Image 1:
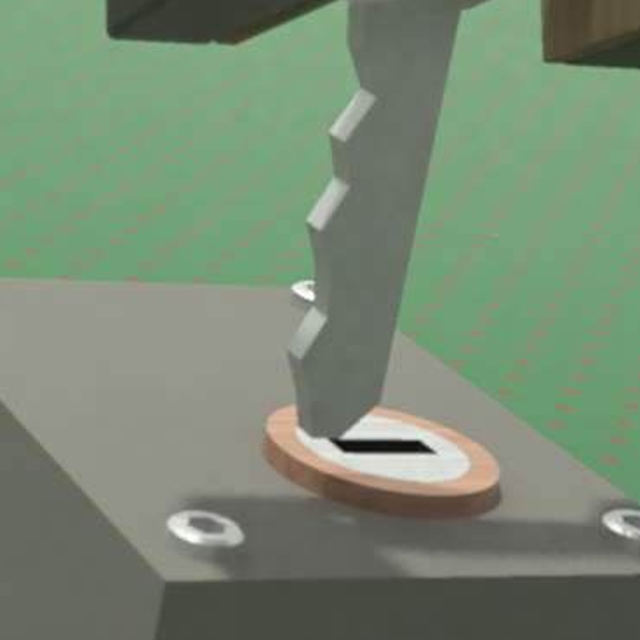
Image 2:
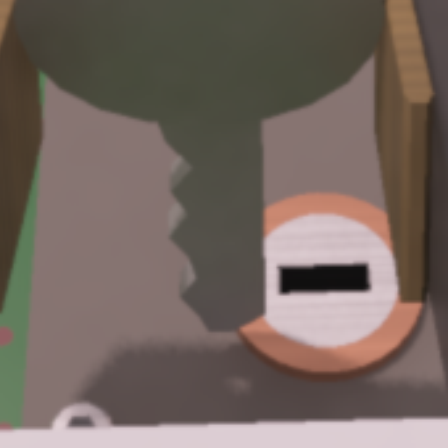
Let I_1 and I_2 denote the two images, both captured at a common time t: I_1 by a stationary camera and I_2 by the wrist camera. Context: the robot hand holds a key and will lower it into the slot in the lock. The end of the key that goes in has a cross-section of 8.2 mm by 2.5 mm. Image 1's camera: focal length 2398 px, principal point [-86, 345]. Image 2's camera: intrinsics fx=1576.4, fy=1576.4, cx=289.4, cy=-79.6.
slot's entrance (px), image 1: [382, 446]
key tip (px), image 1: [318, 432]
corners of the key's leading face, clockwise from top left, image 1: [297, 425], [325, 425], [340, 438], [311, 438]
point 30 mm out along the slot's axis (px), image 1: [462, 92]
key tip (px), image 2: [221, 319]
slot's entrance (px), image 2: [324, 278]
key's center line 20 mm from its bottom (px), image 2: [214, 202]
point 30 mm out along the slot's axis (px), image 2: [336, 95]
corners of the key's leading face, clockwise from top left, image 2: [208, 307], [235, 306], [235, 331], [208, 332]
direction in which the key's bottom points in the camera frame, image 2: [0.00, 0.67, 0.74]
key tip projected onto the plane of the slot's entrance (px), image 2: [222, 338]
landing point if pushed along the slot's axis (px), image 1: [309, 475]
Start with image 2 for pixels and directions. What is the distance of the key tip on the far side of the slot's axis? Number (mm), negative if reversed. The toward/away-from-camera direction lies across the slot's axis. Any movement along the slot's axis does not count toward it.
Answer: -6.4
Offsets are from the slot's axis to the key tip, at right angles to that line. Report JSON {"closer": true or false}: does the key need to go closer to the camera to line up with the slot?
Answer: {"closer": false}
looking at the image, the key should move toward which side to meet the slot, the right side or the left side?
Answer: the right side
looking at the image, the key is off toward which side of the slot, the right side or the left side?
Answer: the left side
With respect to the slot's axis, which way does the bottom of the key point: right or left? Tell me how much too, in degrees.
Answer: 1° right
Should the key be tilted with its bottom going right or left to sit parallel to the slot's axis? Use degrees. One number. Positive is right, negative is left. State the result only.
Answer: -1
